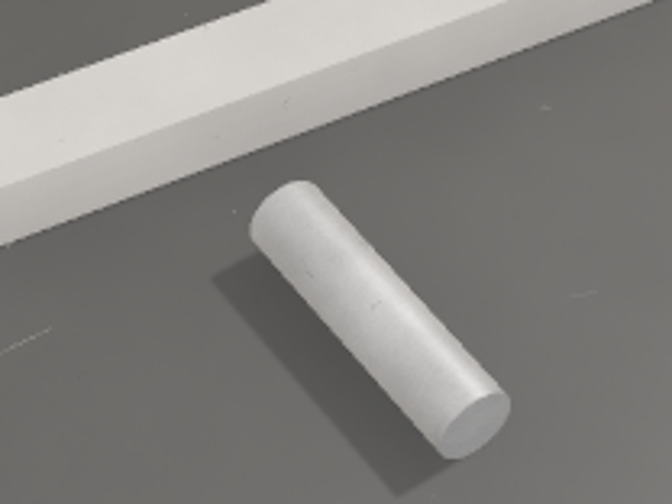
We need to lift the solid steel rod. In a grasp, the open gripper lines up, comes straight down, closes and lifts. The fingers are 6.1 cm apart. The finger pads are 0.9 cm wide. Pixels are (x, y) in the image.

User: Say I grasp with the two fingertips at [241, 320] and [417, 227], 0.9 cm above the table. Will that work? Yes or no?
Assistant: Yes
